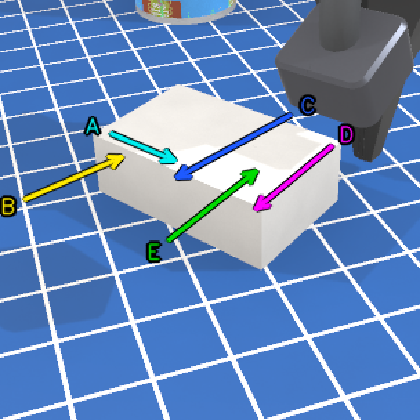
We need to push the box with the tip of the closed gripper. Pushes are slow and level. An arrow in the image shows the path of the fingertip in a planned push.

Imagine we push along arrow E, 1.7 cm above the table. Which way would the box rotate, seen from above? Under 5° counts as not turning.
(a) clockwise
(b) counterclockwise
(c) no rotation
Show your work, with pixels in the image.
The push goes from (168, 240) to (255, 171).
In the image, it goes mostly right.
The center of mass is at (215, 167).
The push's line passes below the center of mass.
Pushing right, below the center of mass, turns it counterclockwise.
Answer: b
